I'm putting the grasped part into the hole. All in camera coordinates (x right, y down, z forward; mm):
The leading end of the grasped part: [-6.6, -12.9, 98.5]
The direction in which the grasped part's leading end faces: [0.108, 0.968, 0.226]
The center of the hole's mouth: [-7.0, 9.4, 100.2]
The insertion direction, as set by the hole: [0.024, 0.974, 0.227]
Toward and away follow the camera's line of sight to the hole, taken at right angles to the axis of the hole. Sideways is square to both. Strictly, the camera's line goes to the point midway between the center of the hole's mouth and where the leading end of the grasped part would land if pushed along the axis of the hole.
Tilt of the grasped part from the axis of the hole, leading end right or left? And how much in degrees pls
5° right
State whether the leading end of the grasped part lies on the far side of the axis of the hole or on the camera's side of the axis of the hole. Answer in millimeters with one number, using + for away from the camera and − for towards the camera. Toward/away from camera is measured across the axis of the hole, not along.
3.4
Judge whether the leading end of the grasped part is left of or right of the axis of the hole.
right
